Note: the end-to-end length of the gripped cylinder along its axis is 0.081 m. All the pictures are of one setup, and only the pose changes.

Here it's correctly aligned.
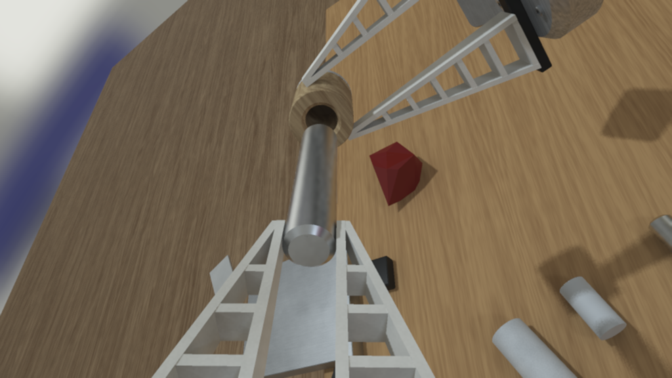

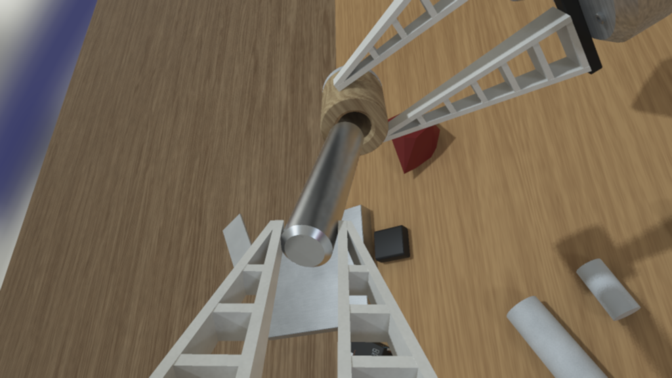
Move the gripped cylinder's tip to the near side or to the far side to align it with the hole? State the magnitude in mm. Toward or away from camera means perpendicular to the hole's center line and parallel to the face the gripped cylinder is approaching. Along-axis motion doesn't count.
2.9 mm to the far side

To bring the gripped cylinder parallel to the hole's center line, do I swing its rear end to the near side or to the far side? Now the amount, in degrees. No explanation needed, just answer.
8.4 degrees to the far side

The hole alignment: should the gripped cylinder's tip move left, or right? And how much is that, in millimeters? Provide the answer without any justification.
3.7 mm right

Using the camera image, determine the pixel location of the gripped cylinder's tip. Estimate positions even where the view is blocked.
[346, 136]

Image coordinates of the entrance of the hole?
[354, 128]

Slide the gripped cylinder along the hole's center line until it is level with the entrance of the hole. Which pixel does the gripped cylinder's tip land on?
[346, 123]

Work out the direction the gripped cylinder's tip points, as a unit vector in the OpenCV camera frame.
[0.18, -0.53, 0.83]
